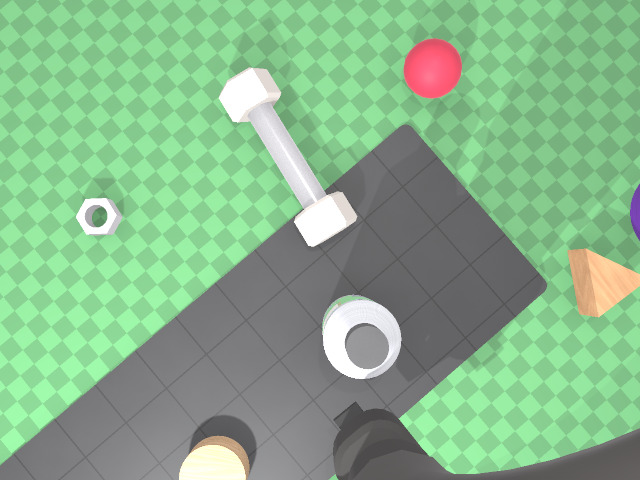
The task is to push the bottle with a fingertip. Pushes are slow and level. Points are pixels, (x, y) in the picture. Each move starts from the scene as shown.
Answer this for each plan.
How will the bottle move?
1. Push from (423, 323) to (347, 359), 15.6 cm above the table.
It starts to tip over.
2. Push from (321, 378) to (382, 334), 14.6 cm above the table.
It starts to tip over.
